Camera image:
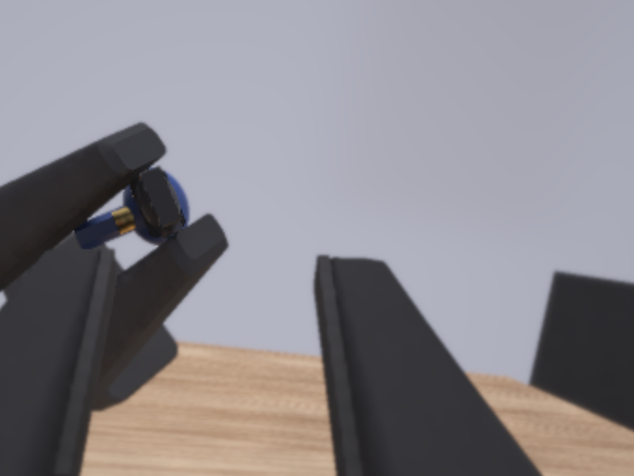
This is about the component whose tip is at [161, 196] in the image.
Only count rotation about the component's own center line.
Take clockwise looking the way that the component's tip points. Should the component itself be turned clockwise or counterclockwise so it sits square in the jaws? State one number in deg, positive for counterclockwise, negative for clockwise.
-11.9
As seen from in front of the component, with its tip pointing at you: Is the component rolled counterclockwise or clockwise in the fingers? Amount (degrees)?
Clockwise, 11.9°
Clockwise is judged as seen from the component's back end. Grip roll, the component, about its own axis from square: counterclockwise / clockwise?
Counterclockwise
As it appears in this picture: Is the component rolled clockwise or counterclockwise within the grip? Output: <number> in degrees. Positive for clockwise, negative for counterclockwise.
+11.9
